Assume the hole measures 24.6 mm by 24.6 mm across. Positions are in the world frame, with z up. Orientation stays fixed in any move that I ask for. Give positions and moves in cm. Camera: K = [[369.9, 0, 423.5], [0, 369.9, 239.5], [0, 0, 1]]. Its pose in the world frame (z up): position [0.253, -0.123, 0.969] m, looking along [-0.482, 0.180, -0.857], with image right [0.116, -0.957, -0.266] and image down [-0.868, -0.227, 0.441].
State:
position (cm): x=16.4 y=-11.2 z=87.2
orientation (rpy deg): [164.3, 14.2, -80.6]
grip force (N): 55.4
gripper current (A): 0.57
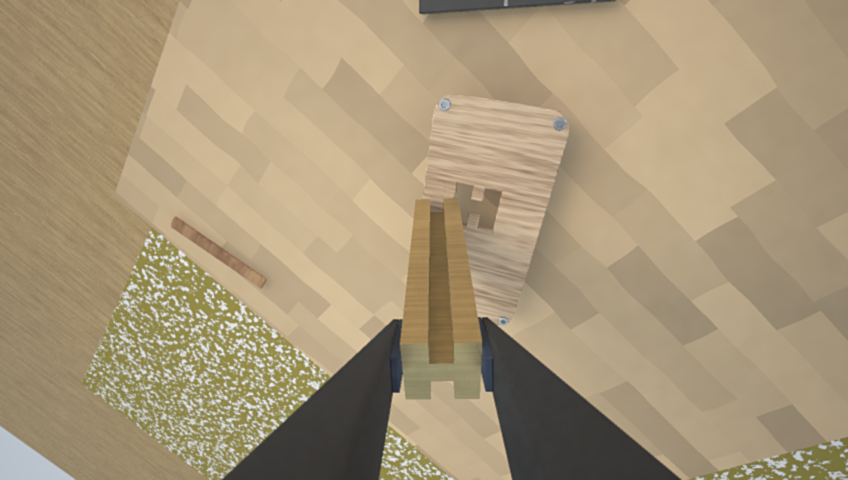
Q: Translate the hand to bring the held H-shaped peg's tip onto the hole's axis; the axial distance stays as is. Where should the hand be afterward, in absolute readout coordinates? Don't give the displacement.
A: x=17.4 y=-13.2 z=87.2
